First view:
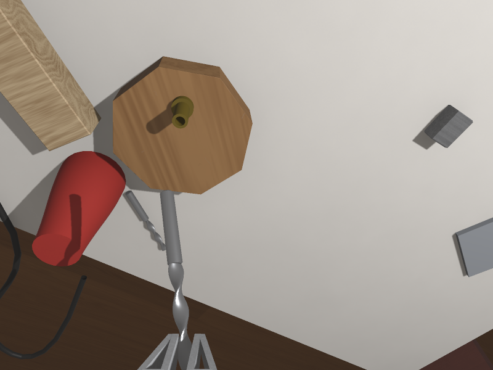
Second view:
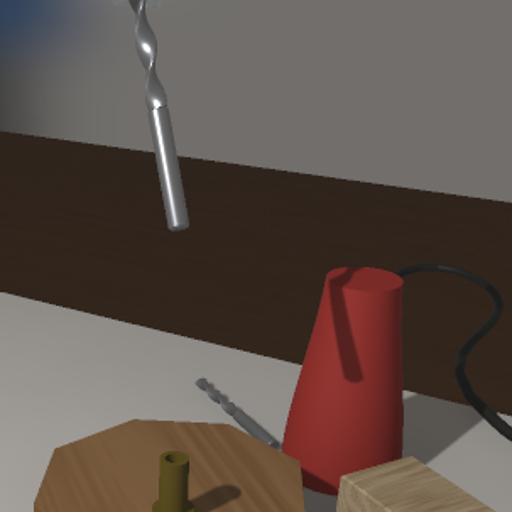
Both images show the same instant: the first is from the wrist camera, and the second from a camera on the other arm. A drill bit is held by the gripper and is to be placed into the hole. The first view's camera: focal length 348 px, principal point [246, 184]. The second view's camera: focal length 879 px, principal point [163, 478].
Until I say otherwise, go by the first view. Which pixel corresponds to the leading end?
[166, 192]

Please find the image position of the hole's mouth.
[180, 121]

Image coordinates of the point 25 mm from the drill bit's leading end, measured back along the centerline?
[174, 258]

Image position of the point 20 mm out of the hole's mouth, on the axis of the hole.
[176, 139]

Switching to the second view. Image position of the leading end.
[179, 229]

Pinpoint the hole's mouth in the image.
[174, 458]

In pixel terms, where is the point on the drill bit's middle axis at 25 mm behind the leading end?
[159, 119]

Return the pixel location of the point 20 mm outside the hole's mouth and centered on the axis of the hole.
[175, 391]

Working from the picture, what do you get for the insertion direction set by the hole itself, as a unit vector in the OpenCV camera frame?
[-0.01, 0.85, 0.52]

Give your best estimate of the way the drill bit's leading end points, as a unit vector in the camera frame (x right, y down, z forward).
[0.18, 0.98, 0.12]

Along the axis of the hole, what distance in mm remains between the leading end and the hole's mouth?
61.8 mm

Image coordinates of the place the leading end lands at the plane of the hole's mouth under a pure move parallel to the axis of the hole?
[174, 458]

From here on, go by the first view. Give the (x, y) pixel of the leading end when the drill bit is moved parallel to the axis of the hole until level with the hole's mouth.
[180, 121]

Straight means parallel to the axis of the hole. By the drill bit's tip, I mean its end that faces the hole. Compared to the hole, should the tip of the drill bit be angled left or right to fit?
Right.

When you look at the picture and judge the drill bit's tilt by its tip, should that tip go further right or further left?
The tip should go further right.

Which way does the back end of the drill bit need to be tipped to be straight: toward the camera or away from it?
The back end needs to be tipped toward the camera.

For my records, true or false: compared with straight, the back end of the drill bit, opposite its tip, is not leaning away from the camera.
False

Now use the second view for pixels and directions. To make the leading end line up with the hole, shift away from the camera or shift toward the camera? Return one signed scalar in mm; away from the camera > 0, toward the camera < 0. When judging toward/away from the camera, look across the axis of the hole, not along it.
0.0
